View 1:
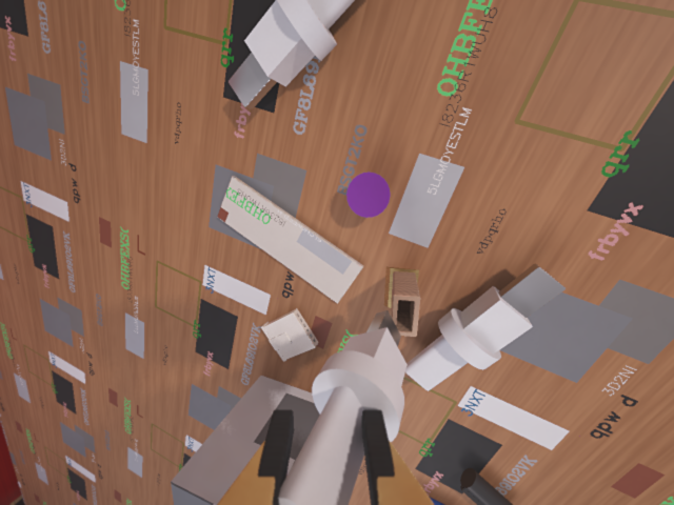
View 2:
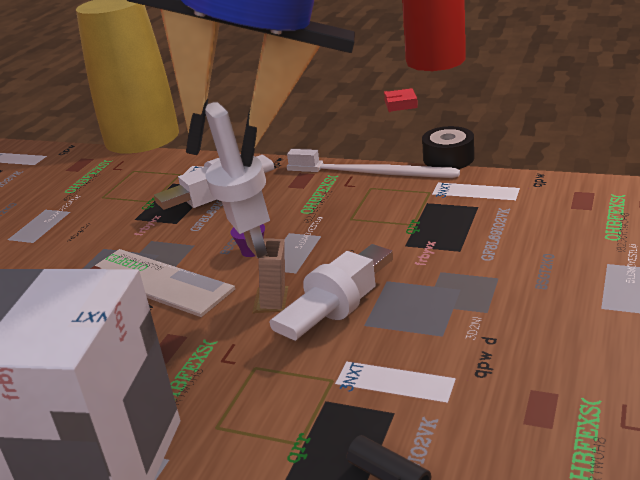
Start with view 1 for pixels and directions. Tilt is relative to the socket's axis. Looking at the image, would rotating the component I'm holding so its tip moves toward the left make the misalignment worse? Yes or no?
No
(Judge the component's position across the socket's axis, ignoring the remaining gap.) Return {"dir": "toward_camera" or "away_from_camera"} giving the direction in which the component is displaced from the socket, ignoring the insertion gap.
{"dir": "away_from_camera"}
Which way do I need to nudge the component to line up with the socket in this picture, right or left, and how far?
Right, 7.5 mm
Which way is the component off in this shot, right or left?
It's off to the left.
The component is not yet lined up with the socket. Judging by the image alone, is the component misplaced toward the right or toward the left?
Toward the left
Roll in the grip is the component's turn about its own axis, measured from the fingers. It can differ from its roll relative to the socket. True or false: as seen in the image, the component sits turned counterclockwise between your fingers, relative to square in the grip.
True
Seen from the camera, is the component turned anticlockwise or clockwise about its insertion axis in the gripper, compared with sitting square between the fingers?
Anticlockwise
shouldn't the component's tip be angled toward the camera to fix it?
no
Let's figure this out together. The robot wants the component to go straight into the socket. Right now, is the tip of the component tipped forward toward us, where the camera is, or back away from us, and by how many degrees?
Forward toward us, 3 degrees.
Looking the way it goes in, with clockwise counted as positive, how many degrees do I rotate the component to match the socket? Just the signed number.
+29
